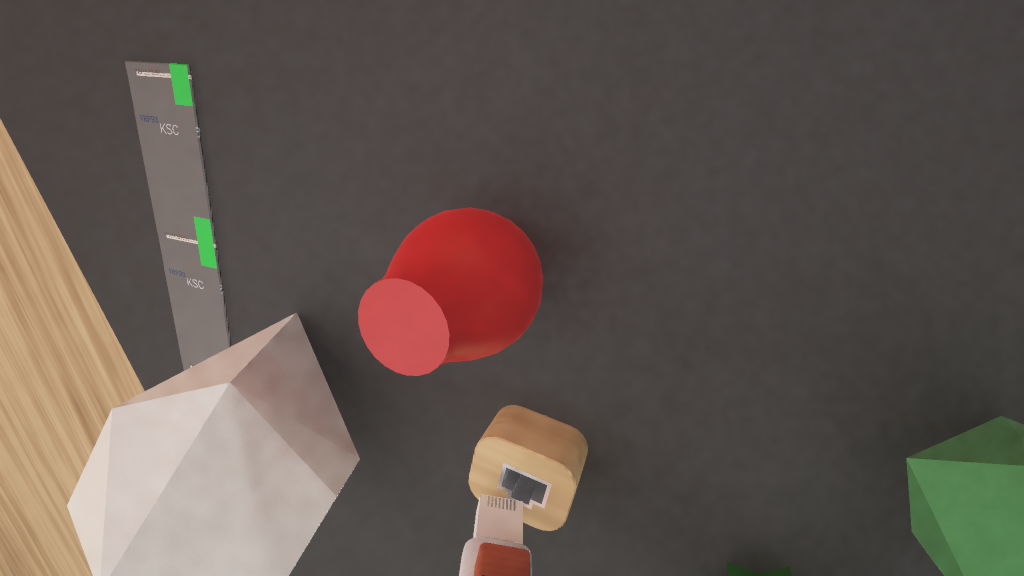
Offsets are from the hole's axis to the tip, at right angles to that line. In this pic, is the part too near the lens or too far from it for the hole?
Too far

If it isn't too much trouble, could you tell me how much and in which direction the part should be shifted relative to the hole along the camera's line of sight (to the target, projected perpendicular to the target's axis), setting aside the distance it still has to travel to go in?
6.7 mm toward the camera

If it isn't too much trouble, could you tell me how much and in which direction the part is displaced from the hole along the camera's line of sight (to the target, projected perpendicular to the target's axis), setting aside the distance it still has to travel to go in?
6.7 mm away from the camera

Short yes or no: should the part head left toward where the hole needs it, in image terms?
No

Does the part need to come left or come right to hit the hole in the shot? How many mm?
Right, 3.6 mm

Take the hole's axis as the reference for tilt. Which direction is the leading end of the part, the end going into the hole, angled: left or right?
left

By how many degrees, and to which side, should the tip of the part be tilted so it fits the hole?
18° to the right
